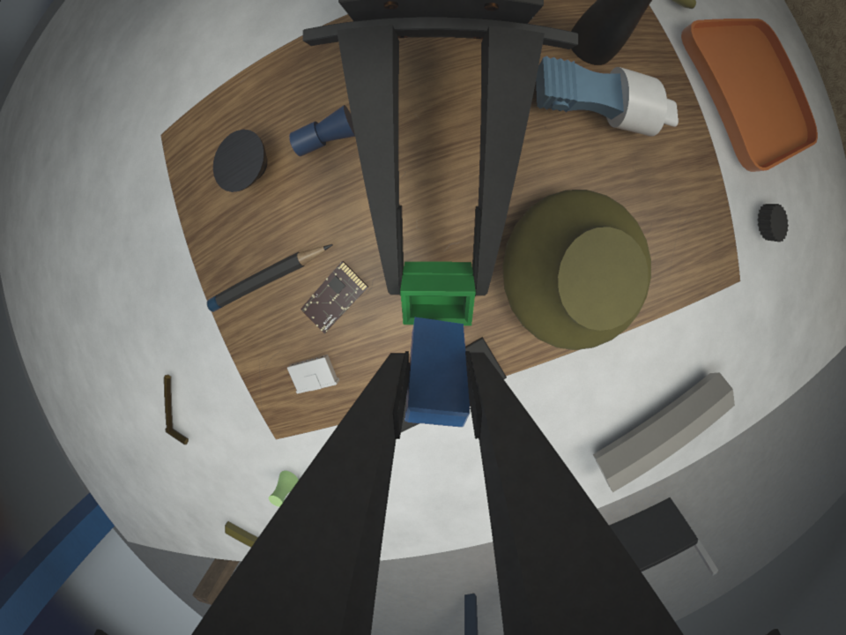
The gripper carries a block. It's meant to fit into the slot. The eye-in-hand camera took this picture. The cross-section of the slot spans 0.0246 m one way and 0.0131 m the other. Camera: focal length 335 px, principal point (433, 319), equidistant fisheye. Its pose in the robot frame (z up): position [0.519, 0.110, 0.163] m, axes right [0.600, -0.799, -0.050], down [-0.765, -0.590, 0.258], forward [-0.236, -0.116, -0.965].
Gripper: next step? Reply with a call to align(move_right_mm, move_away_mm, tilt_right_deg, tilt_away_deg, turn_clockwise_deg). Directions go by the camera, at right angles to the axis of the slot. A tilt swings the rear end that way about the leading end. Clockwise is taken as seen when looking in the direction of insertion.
align(0.1, 0.3, 0, 3, -10)
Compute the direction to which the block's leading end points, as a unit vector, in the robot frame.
[0.33, 0.29, -0.90]
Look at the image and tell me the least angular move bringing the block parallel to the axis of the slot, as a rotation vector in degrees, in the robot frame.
[2, -2, 0]
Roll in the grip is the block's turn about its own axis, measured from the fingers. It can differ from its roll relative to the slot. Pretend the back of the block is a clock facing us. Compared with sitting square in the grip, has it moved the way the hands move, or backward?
It has moved the way the hands move, 10°.
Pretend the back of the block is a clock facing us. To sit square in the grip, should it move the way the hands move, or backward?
It should move backward, 10°.
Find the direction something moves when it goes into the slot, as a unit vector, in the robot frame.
[0.36, 0.31, -0.88]
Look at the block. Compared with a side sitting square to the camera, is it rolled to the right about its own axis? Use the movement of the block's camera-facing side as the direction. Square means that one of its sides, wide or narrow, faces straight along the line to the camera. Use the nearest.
yes
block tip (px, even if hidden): (437, 326)
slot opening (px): (437, 309)
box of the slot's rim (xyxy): [408, 297, 466, 320]
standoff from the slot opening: 10.9 mm
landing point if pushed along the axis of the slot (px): (437, 309)
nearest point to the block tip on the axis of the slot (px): (437, 327)
